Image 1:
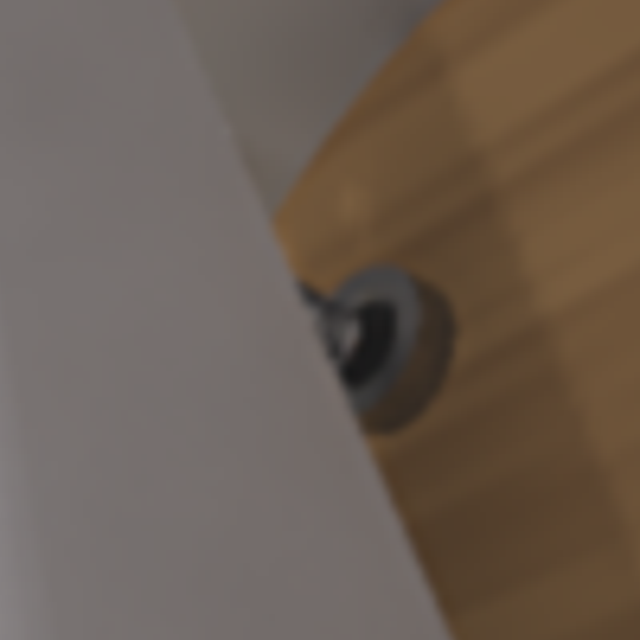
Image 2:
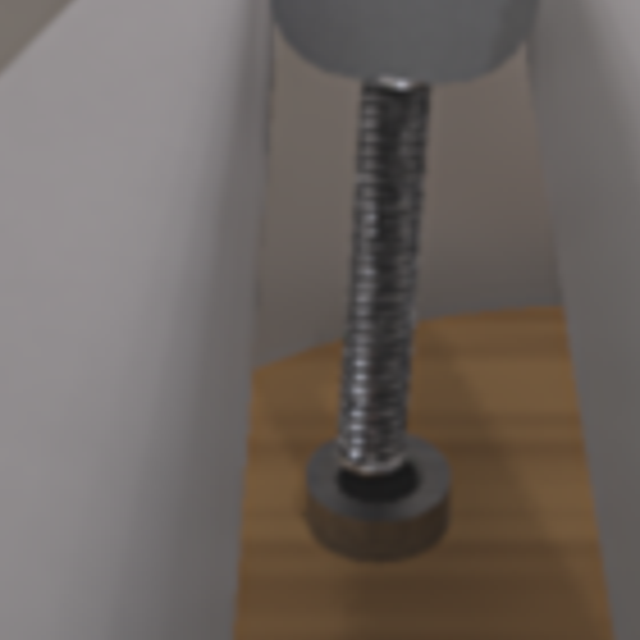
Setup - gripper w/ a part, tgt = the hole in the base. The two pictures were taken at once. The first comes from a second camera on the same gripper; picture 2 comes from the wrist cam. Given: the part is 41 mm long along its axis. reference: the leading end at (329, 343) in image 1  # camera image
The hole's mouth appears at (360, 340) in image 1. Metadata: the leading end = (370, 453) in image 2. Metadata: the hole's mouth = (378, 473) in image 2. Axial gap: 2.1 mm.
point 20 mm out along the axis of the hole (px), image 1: (112, 219)
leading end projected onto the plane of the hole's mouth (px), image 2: (370, 480)
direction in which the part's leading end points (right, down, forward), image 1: [0.76, 0.44, 0.48]
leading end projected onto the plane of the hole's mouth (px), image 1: (354, 354)
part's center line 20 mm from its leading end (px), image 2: (389, 188)
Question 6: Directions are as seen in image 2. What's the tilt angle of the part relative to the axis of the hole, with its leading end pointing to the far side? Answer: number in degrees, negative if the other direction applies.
-1
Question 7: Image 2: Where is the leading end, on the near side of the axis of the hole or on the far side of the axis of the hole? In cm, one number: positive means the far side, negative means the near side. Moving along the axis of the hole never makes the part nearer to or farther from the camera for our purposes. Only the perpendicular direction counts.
-0.1
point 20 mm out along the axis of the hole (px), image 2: (378, 212)
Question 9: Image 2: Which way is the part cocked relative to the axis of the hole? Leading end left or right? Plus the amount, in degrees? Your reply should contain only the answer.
4 degrees left
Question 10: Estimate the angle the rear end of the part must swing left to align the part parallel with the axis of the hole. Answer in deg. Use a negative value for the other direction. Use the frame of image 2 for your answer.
4
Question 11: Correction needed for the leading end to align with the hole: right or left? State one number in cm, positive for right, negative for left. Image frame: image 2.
0.1
